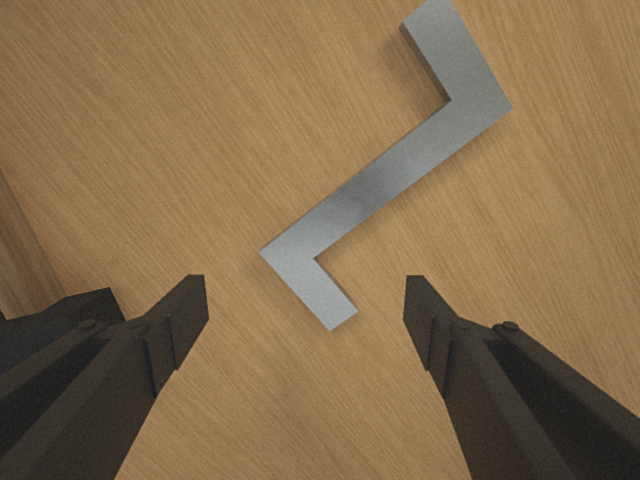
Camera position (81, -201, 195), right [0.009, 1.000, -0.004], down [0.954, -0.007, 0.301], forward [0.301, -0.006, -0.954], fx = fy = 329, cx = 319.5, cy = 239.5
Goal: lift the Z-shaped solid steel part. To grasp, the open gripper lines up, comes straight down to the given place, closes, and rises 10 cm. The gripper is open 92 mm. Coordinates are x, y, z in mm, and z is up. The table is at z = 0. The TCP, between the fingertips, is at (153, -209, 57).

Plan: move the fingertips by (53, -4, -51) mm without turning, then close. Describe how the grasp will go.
A finger catches its edge, and pushes it aside.

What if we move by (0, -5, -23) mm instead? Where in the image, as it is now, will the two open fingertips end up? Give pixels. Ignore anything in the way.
(212, 277) and (384, 277)

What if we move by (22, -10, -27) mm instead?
(210, 309) and (373, 310)
